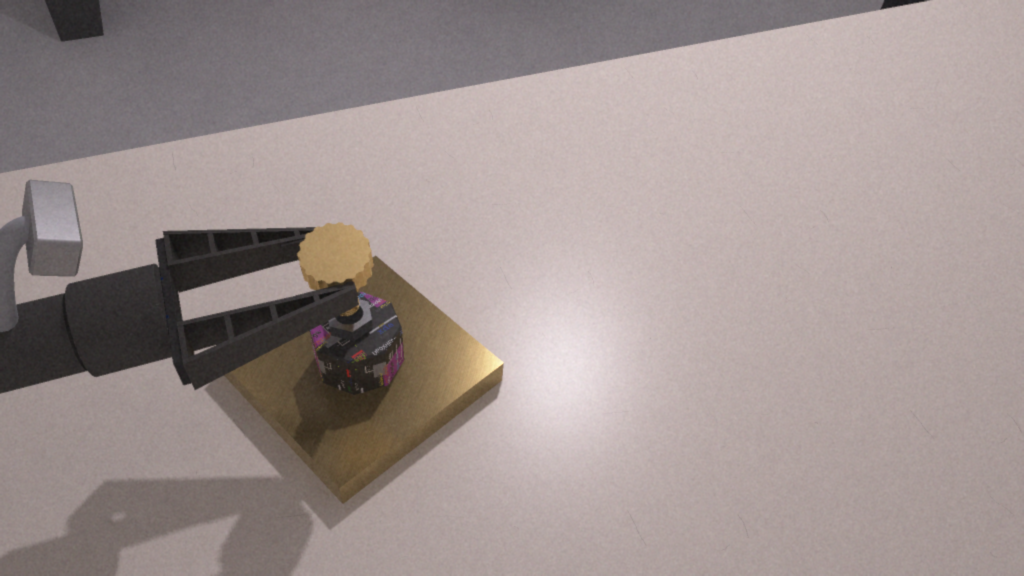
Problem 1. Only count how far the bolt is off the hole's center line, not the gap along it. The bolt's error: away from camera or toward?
Toward the camera.
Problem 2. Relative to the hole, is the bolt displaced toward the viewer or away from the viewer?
Toward the viewer
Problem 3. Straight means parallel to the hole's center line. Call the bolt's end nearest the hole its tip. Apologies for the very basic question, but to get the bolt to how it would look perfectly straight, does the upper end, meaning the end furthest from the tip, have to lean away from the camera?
Yes
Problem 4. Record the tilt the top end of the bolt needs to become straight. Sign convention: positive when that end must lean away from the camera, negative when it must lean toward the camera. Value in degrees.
12°
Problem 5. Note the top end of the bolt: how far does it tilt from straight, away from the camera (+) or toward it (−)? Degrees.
-12°
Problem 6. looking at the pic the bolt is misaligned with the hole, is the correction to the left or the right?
to the right
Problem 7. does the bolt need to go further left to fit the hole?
no
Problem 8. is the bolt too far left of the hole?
yes
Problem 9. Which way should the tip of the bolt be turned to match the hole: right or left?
Left
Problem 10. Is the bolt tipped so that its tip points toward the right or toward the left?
Its tip points toward the right.
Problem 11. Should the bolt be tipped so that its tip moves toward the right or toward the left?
Its tip should move toward the left.
